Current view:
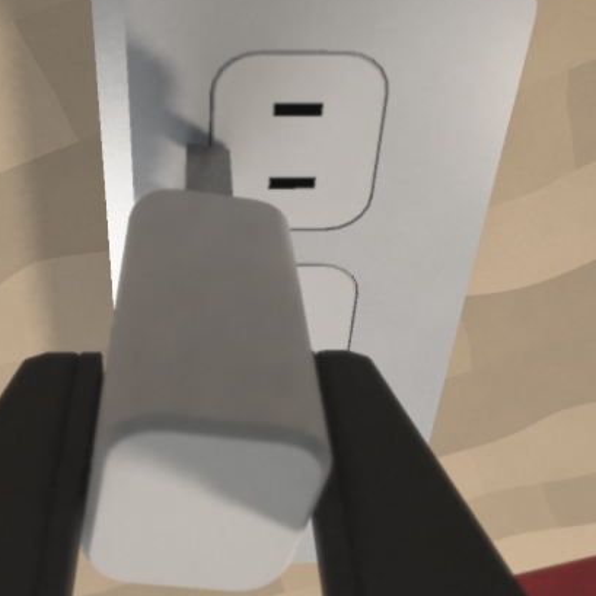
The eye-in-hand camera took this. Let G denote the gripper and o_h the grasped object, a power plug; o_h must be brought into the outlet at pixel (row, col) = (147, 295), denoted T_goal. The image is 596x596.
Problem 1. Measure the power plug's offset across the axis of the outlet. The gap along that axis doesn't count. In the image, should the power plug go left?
No
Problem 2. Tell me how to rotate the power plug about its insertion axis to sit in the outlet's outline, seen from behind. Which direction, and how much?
Counterclockwise, 10 degrees
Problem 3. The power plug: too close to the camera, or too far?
Too far
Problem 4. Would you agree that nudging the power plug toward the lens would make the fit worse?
No
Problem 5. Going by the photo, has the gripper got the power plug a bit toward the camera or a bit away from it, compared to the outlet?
A bit away from the camera, 4.6 mm.
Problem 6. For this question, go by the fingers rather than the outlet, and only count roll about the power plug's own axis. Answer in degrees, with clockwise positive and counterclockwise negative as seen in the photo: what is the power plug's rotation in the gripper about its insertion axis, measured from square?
+10°
